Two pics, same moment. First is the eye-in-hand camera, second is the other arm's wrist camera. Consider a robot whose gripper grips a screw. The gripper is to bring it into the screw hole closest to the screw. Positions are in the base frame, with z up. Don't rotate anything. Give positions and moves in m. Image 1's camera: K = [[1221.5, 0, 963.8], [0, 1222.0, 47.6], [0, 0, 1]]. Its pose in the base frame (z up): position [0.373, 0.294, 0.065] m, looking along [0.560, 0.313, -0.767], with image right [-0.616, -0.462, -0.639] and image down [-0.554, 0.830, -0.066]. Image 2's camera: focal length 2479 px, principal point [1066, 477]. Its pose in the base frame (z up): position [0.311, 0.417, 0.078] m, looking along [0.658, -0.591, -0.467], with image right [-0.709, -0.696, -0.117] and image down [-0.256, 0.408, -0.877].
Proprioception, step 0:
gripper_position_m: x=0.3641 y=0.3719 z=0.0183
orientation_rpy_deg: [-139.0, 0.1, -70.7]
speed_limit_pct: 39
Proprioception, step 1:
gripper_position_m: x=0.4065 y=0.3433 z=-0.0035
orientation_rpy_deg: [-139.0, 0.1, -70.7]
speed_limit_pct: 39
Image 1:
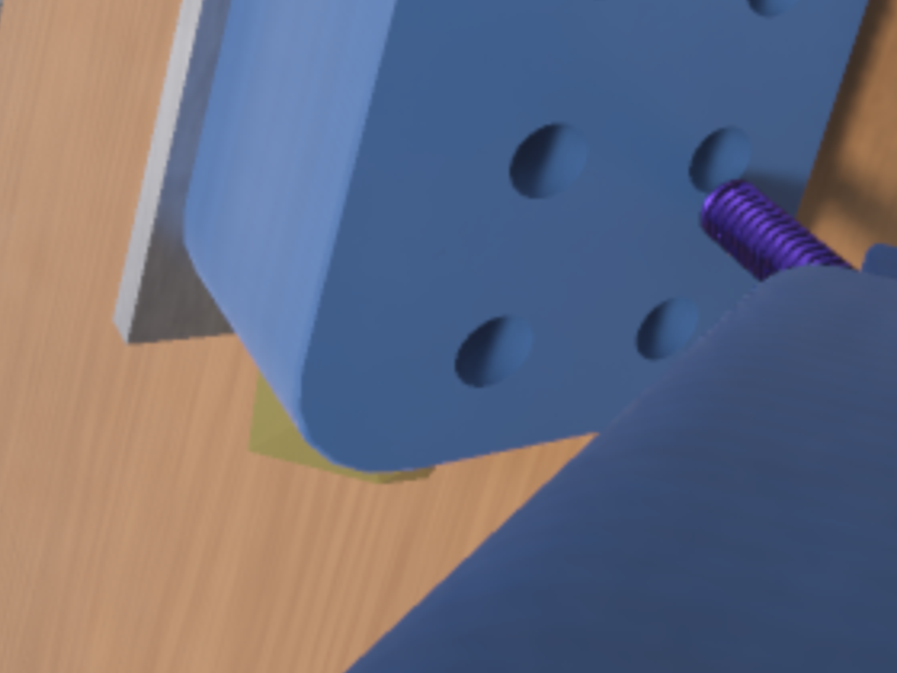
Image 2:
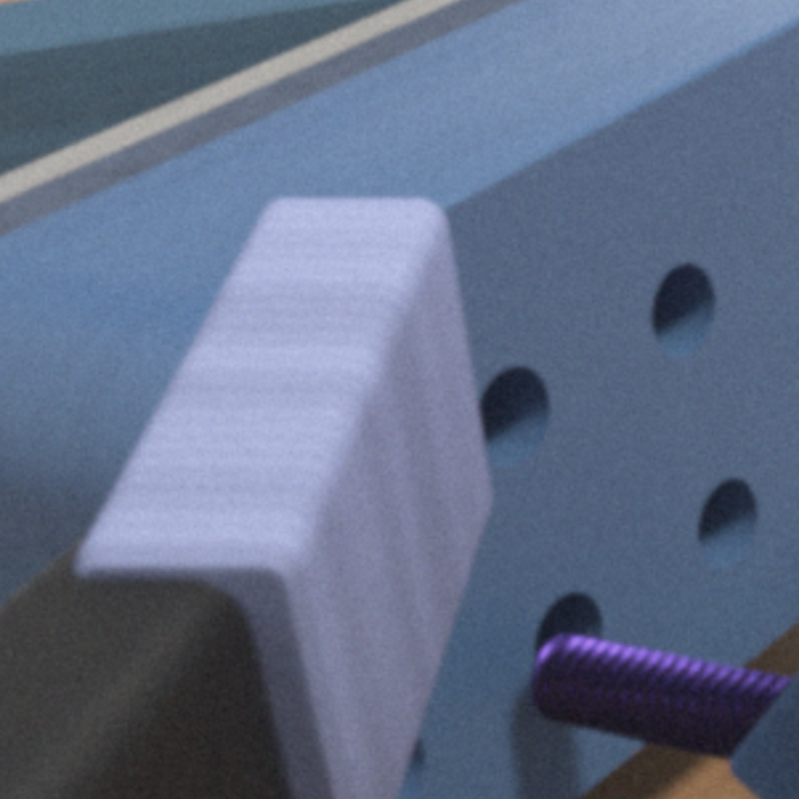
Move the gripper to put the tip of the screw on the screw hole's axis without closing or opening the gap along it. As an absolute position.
x=0.4072 y=0.3399 z=-0.0032
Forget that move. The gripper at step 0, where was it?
x=0.3641 y=0.3719 z=0.0183
